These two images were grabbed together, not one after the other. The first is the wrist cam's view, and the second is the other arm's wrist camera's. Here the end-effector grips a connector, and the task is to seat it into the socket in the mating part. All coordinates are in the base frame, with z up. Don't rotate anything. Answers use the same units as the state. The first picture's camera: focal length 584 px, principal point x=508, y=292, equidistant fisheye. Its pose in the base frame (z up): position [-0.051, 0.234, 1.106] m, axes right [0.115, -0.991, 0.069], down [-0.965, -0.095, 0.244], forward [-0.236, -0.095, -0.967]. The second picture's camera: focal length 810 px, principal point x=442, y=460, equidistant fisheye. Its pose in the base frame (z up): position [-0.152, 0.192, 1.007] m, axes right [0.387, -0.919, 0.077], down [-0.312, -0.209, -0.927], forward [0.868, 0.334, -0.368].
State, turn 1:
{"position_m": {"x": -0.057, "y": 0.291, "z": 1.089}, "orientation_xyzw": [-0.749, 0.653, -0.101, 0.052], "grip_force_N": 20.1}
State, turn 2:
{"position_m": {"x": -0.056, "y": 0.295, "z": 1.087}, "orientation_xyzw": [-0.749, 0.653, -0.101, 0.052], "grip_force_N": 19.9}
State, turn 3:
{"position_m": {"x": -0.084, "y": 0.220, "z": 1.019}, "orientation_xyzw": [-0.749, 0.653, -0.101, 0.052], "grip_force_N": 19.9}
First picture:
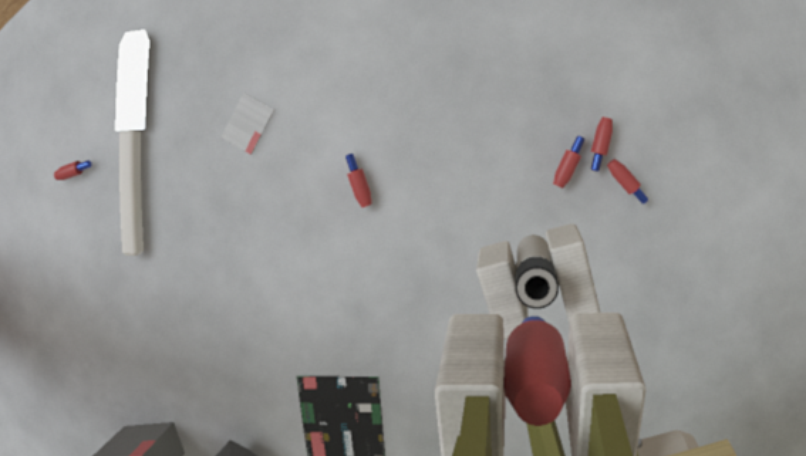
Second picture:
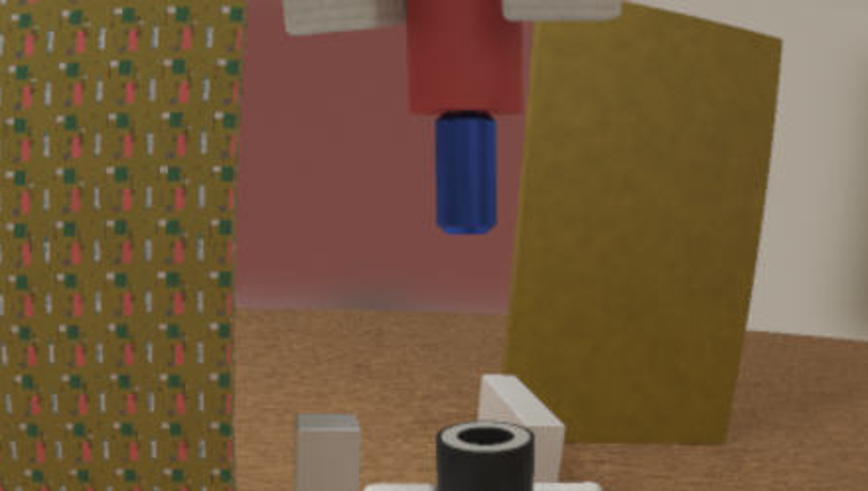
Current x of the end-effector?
-0.084 m
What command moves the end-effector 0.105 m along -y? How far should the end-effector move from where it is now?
{"x": 0.000, "y": -0.105, "z": 0.000}
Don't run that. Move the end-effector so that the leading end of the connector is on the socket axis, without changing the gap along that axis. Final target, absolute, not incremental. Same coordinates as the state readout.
{"x": -0.081, "y": 0.219, "z": 1.019}
